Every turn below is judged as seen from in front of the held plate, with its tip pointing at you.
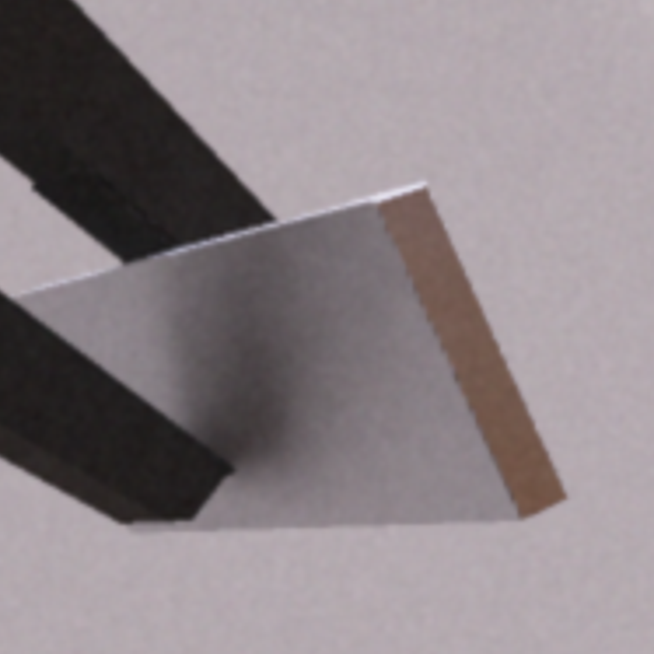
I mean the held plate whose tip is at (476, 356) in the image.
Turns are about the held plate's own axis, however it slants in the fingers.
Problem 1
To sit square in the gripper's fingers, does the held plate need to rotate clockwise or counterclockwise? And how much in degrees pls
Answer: counterclockwise, 27°
